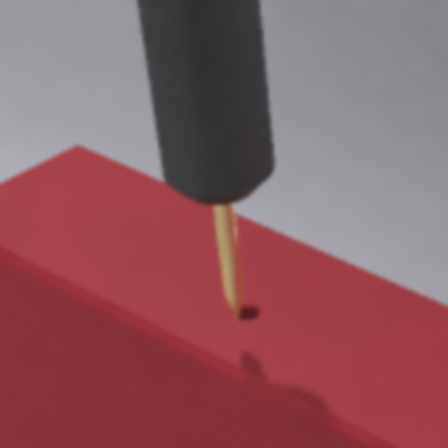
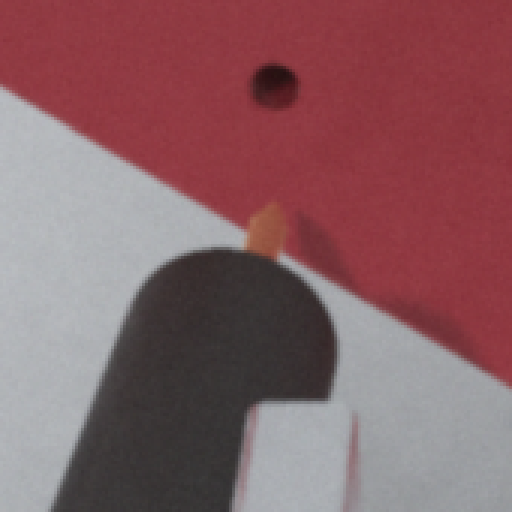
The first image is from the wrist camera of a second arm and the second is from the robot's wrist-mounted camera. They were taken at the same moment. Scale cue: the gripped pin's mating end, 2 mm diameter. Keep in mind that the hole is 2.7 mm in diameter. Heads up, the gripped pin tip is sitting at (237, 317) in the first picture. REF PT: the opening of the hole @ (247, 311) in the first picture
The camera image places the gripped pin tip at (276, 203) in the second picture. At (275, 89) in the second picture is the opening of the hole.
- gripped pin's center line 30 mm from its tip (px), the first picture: (201, 25)
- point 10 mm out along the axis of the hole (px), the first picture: (242, 227)
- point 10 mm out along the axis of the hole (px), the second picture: (258, 168)
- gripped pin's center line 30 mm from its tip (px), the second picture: (187, 489)
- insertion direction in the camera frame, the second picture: [0.00, -0.60, 0.80]
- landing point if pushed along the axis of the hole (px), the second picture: (280, 181)
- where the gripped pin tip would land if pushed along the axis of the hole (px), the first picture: (238, 340)

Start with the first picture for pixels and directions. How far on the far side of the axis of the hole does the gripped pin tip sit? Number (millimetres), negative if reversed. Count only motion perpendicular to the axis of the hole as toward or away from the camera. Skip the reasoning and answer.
-5.3

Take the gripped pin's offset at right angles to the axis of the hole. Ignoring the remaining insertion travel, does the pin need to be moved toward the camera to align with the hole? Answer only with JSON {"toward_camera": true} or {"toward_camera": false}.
{"toward_camera": false}

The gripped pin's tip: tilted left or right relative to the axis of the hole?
right

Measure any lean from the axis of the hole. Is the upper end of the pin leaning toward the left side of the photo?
Yes

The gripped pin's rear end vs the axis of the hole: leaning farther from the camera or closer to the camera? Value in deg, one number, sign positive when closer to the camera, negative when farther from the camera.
-1

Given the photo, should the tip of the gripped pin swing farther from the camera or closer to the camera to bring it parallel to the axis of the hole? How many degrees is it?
farther, 1°
